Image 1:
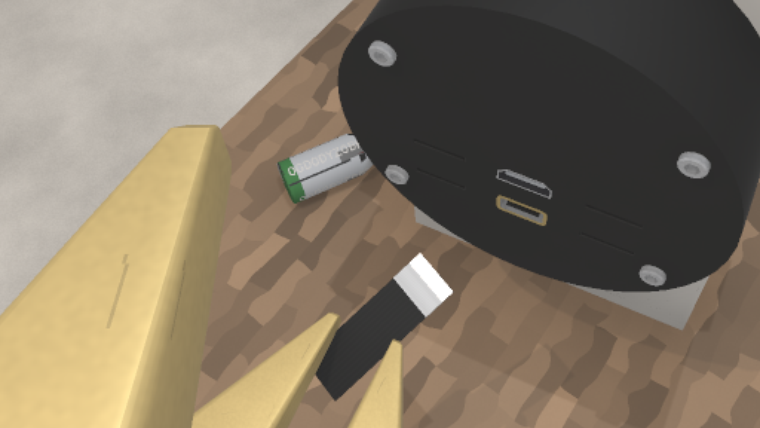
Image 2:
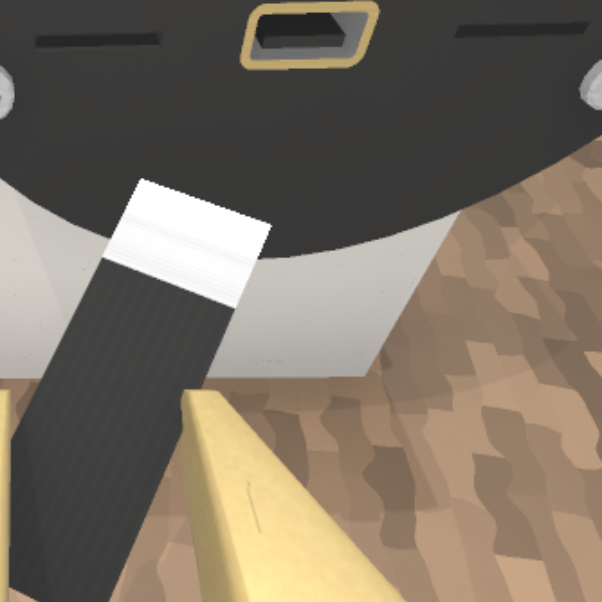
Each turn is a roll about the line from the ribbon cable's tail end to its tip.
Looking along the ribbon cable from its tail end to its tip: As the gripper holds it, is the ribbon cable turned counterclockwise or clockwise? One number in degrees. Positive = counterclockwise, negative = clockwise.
+5
